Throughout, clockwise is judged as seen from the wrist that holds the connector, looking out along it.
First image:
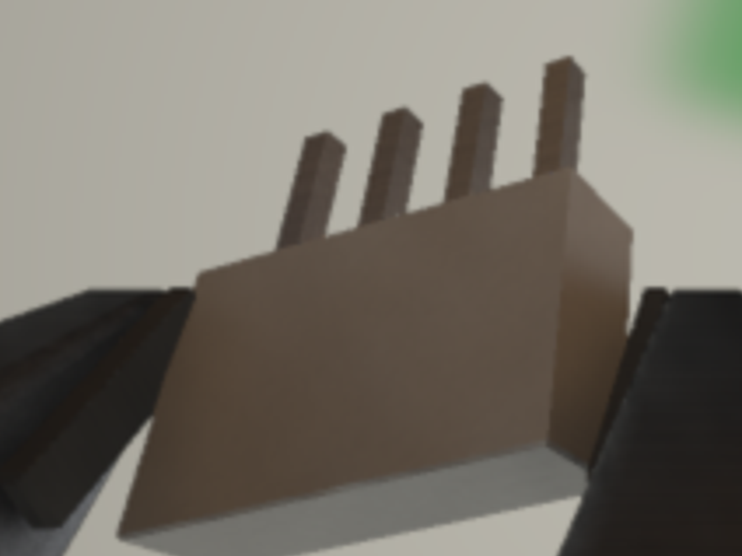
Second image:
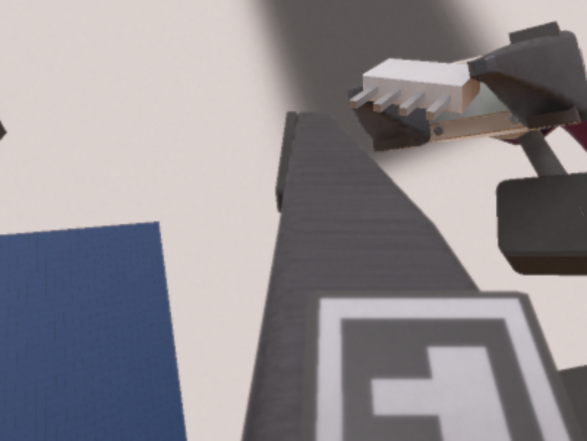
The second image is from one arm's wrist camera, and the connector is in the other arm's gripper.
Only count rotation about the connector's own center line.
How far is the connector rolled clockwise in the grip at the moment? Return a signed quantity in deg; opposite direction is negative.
-17
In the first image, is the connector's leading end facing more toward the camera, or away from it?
Away
